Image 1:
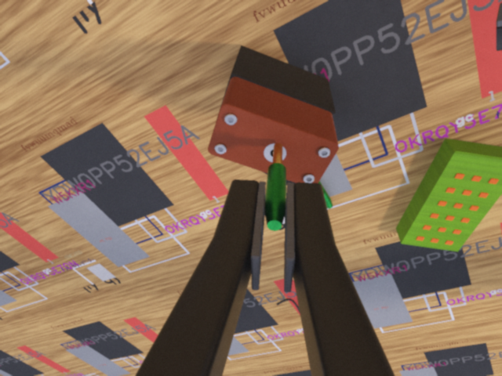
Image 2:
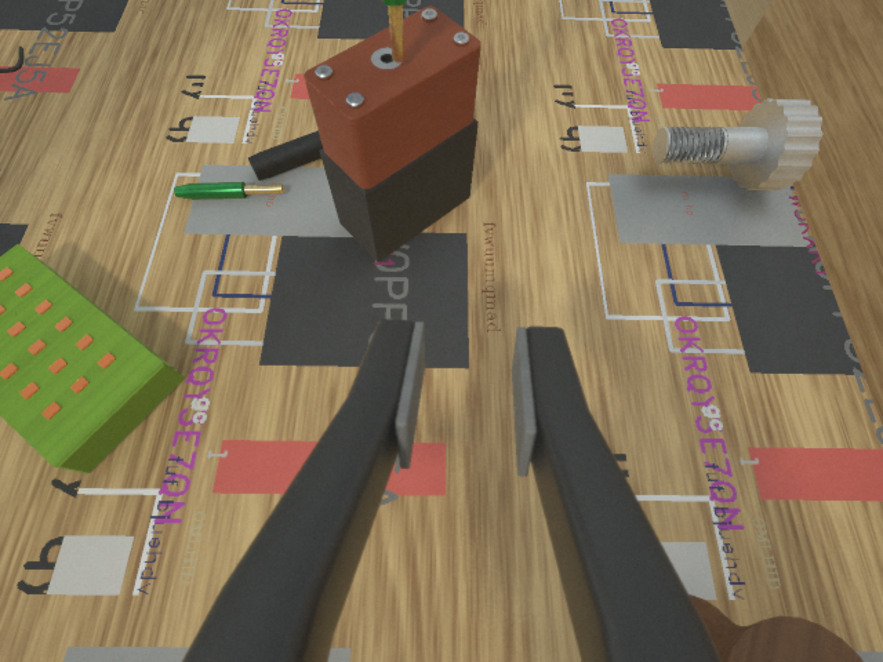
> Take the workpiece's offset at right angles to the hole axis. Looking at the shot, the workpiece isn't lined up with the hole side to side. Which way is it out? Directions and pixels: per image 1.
Right

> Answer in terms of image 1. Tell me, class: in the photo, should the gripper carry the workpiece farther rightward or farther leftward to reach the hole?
It should carry it farther leftward.

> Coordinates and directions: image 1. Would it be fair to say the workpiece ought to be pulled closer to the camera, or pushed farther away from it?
pushed
